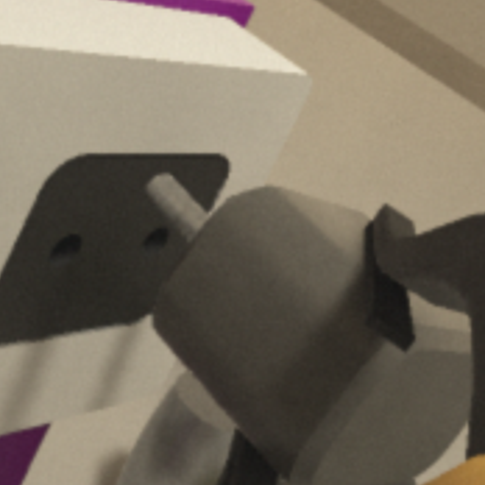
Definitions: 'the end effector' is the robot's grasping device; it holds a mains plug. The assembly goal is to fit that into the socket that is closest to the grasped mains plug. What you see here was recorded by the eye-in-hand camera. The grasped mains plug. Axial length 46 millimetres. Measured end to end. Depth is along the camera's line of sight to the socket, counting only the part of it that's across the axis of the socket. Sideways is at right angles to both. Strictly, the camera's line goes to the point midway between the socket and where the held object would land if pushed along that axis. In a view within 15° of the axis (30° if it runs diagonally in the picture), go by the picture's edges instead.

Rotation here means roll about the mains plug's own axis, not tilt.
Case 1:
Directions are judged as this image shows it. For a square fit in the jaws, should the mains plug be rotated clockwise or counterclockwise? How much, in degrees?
0°
